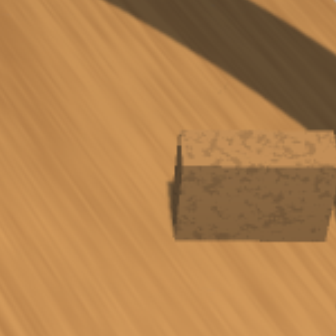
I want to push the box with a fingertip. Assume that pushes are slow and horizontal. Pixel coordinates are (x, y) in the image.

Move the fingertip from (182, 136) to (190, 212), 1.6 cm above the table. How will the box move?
It slides, and turns counterclockwise by about 45° (seen from above).
